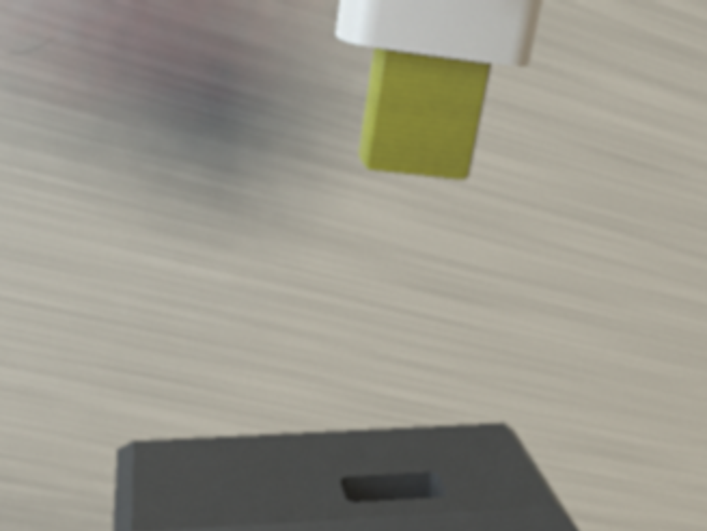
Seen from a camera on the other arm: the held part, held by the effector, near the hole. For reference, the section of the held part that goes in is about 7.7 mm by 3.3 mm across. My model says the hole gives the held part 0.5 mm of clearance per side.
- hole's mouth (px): (393, 486)
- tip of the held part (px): (412, 169)
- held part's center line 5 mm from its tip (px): (425, 97)
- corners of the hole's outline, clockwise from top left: (338, 476), (437, 471), (449, 496), (346, 503)
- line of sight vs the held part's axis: 77°
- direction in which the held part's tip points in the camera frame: [-0.15, 0.85, 0.51]
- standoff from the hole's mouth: 26.4 mm
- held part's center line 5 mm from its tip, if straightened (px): (417, 96)
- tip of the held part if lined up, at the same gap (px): (411, 169)
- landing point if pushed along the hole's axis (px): (394, 486)
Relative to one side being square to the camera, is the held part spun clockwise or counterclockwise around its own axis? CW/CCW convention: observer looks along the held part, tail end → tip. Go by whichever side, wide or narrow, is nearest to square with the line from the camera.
counterclockwise
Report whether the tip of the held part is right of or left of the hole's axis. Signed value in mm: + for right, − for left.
0.1
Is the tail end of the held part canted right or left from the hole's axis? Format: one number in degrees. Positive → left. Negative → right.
-7
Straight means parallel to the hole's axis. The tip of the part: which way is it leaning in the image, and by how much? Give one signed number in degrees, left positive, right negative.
7°
